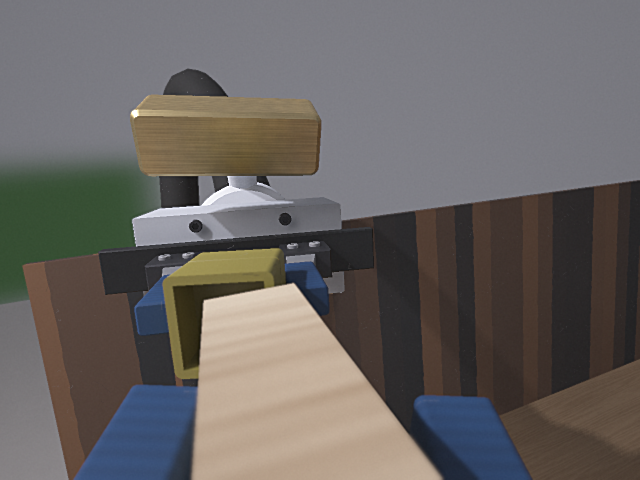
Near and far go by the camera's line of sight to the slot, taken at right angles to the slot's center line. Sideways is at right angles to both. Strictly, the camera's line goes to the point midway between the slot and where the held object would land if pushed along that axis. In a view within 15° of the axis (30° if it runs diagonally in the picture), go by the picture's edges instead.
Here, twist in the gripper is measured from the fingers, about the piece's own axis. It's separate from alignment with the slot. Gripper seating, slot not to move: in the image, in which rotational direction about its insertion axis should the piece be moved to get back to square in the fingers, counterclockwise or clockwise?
Clockwise

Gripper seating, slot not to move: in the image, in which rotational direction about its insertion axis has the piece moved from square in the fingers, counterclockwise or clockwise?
Counterclockwise

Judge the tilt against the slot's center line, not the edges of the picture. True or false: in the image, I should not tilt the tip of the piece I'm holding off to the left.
True

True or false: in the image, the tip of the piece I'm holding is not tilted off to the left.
False

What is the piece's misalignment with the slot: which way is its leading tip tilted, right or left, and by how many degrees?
Left, 13.2 degrees

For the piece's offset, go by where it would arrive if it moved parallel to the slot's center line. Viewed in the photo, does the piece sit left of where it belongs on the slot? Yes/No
No

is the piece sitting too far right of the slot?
yes

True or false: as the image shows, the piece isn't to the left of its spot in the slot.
True

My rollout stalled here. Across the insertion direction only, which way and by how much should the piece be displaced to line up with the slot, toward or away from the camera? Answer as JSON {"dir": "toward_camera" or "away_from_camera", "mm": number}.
{"dir": "away_from_camera", "mm": 4.6}

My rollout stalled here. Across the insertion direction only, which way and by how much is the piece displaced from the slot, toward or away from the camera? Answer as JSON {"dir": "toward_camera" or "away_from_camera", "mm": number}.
{"dir": "toward_camera", "mm": 4.6}

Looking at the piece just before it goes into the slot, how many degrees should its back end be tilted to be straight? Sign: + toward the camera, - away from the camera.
-8.1°

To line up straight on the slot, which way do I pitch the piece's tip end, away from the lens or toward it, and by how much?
Toward the lens, 8.1°

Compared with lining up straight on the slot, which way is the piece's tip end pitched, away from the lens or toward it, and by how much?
Away from the lens, 8.1°

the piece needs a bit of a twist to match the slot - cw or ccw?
cw

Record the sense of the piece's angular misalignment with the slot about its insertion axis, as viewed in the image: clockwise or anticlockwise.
anticlockwise
